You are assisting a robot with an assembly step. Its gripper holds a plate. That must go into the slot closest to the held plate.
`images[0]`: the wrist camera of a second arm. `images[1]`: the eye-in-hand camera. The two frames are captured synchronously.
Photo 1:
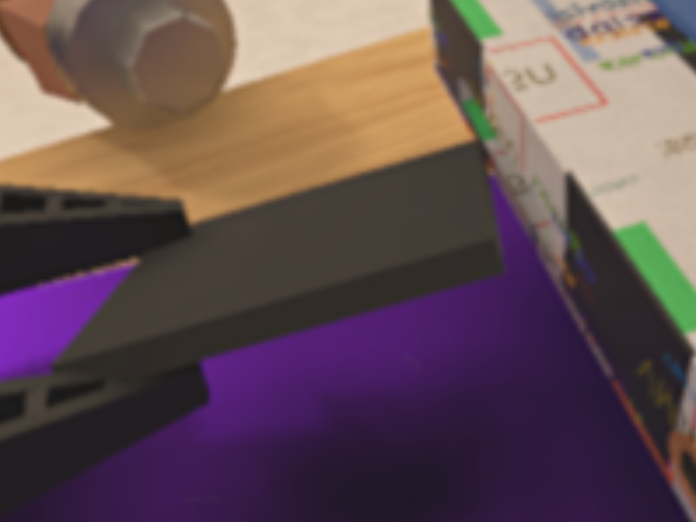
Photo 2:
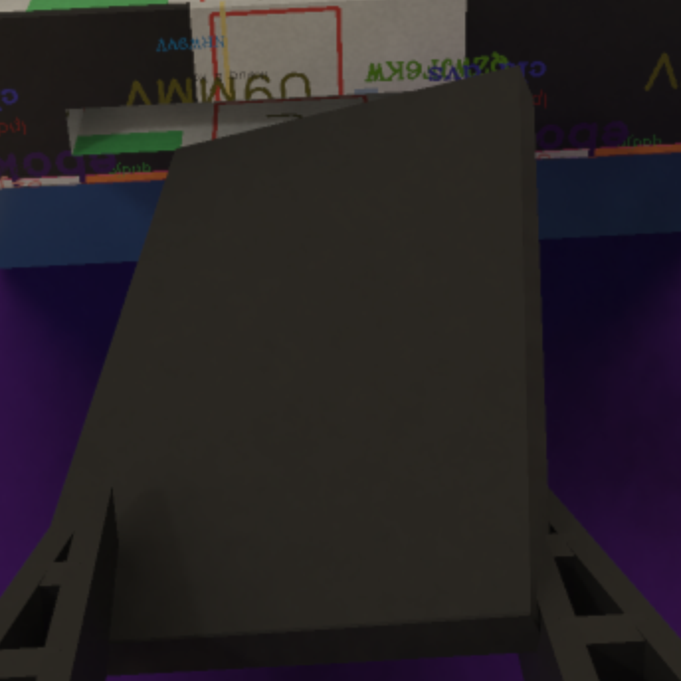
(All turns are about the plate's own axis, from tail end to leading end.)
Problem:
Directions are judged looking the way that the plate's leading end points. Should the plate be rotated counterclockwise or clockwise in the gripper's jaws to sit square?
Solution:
Clockwise

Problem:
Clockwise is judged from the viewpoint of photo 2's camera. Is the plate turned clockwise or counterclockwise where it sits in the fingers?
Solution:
Counterclockwise

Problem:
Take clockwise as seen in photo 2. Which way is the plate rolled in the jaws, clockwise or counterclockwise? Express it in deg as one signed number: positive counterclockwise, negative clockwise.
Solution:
22.3

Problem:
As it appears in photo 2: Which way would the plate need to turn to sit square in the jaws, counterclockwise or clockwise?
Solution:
Clockwise
